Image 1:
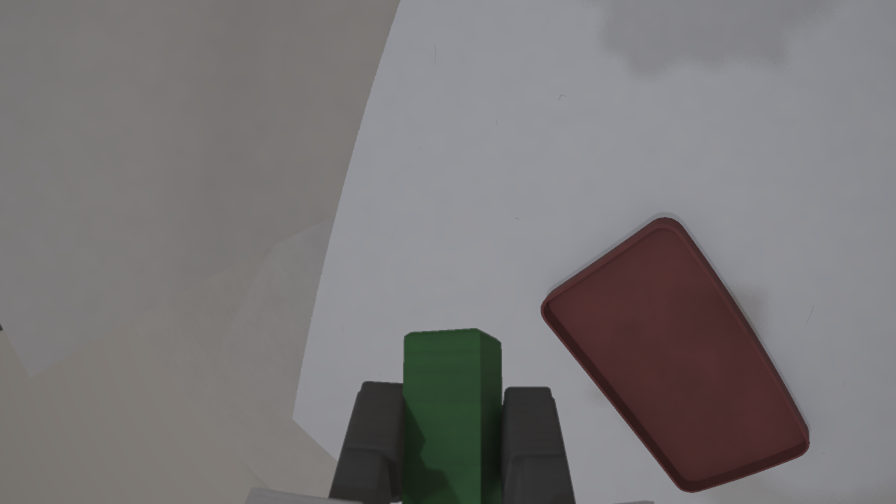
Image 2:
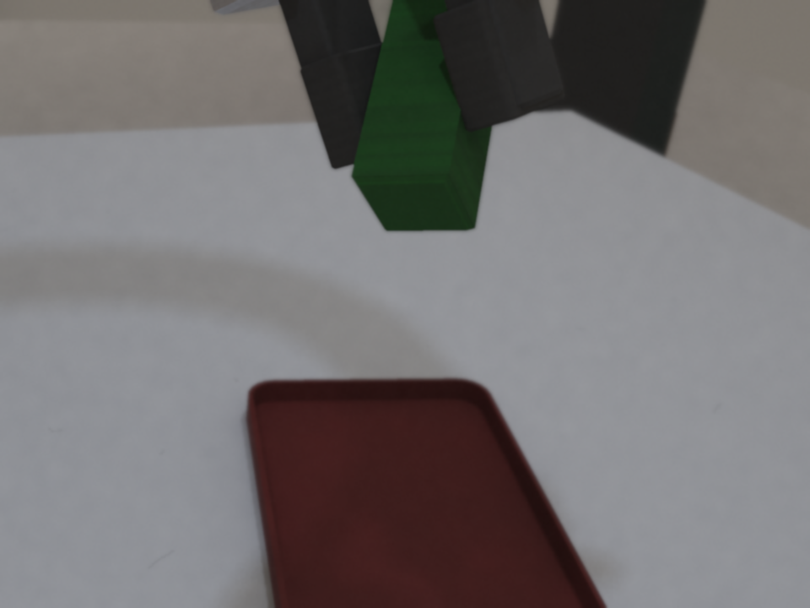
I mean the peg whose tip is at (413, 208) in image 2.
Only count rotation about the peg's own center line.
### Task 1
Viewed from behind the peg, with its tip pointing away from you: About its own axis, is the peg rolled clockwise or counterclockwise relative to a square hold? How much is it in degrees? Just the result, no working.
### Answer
counterclockwise, 20°
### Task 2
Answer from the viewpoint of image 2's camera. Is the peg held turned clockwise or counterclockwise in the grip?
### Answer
clockwise
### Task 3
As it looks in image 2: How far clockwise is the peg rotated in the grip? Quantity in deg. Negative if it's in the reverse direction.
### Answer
20
